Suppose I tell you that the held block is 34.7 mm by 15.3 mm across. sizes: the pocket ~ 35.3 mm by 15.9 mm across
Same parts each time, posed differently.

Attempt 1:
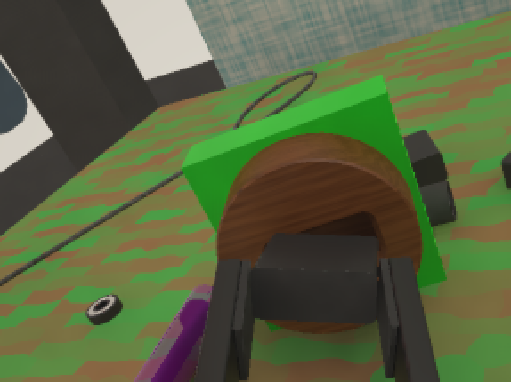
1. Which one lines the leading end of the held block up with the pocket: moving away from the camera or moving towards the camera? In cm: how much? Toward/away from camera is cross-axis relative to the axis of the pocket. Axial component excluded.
0.0 cm

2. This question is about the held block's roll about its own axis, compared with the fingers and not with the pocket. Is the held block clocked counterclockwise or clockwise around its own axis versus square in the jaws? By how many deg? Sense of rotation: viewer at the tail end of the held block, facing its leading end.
1 degree clockwise

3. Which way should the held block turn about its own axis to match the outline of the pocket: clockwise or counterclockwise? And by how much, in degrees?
21 degrees counterclockwise

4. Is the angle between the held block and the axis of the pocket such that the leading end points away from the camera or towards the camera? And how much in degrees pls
14 degrees away

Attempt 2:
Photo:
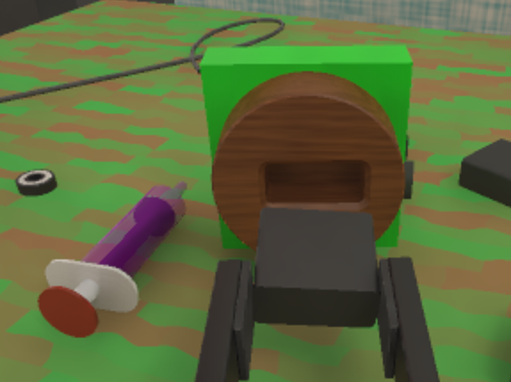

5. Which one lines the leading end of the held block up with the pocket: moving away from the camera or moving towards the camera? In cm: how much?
0.0 cm

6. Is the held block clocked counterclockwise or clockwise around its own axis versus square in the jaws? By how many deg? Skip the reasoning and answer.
5 degrees clockwise

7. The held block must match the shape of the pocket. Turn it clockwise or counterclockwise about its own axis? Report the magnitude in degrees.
5 degrees counterclockwise

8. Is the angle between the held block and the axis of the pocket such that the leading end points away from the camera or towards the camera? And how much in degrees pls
8 degrees towards

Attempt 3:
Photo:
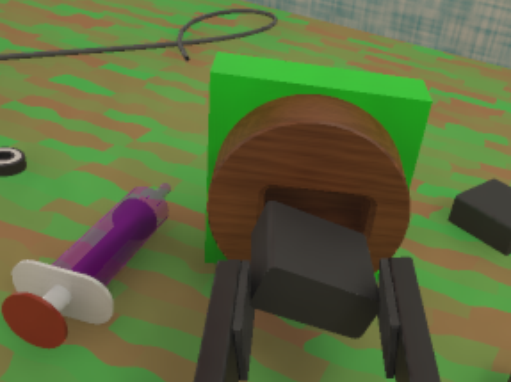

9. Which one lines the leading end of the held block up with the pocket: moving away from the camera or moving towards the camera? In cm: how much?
0.0 cm

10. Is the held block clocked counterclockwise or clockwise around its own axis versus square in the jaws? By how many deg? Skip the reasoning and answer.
27 degrees clockwise

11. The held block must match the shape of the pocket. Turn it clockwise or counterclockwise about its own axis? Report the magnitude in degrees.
18 degrees counterclockwise

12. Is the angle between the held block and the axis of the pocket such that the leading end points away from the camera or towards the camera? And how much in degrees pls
0 degrees

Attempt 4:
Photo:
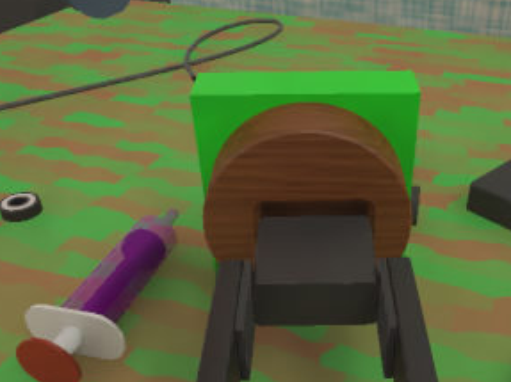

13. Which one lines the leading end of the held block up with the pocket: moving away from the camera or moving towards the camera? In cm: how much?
0.0 cm

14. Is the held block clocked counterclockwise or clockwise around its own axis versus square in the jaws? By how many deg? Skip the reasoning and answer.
0 degrees

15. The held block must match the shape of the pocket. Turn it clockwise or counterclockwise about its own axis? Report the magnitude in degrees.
0 degrees

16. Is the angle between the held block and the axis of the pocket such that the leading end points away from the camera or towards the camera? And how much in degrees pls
0 degrees

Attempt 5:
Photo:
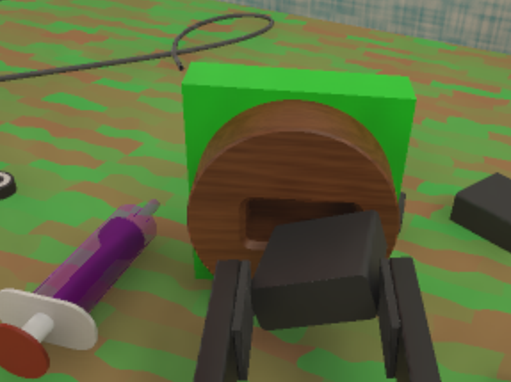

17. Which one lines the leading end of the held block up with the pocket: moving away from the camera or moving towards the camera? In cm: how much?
0.2 cm towards

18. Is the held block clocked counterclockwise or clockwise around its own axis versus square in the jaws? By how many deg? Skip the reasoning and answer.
16 degrees counterclockwise

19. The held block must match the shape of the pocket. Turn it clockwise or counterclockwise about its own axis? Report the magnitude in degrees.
21 degrees clockwise

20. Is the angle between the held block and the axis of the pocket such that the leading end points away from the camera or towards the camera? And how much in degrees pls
1 degree away

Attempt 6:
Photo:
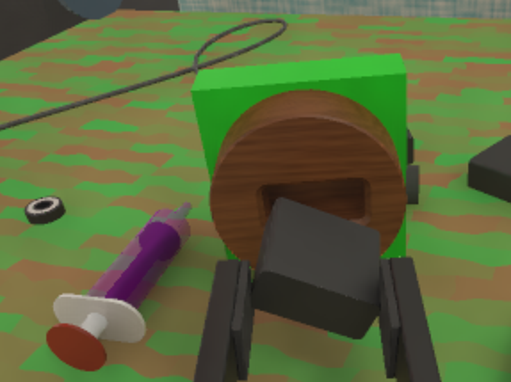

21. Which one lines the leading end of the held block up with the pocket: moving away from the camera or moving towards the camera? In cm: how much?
0.3 cm away

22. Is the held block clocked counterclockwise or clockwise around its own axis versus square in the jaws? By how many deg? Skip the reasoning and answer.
21 degrees clockwise

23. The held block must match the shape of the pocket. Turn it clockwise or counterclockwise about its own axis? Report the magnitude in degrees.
25 degrees counterclockwise

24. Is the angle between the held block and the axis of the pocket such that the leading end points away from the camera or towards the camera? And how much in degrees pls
4 degrees towards

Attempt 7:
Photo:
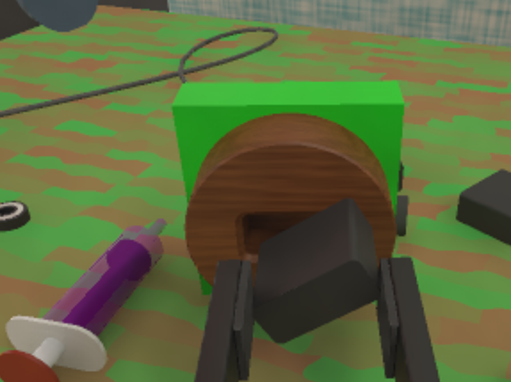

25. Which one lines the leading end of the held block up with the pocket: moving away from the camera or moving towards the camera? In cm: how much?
0.1 cm away

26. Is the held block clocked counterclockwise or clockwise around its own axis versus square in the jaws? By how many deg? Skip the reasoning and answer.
31 degrees counterclockwise

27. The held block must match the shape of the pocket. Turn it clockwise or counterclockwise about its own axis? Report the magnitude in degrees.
31 degrees clockwise

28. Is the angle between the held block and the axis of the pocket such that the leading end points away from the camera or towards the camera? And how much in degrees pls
1 degree away

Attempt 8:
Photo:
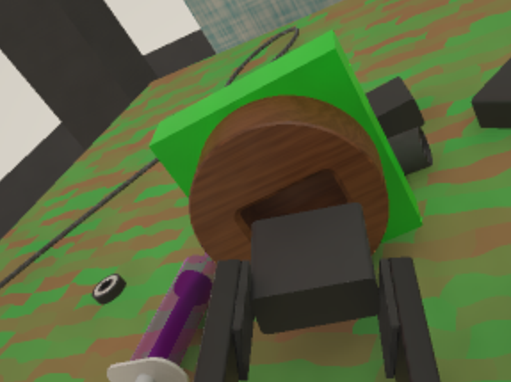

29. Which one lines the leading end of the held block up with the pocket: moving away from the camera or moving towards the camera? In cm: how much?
0.3 cm away

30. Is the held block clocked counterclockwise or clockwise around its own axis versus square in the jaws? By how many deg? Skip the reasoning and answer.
10 degrees counterclockwise

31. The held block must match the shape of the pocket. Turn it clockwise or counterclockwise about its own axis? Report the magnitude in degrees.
17 degrees counterclockwise

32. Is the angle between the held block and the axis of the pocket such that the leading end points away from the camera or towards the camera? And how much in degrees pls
6 degrees towards
